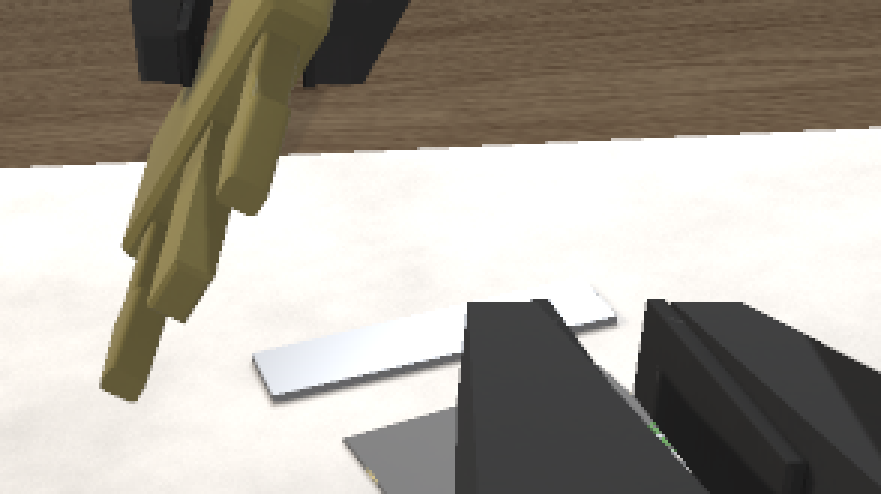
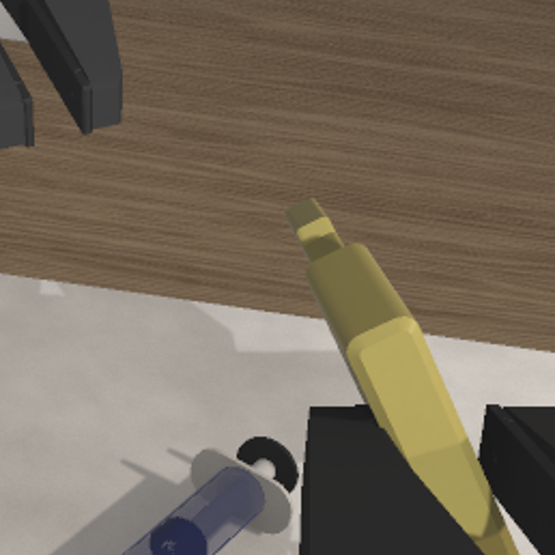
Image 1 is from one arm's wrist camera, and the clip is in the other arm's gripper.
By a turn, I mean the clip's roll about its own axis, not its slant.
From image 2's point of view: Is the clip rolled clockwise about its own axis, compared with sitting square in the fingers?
No

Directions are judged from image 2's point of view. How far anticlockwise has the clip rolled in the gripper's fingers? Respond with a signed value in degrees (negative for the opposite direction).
29

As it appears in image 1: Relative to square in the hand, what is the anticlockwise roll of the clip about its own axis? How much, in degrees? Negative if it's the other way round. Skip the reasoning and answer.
-29

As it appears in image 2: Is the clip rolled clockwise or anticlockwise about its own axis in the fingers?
Anticlockwise
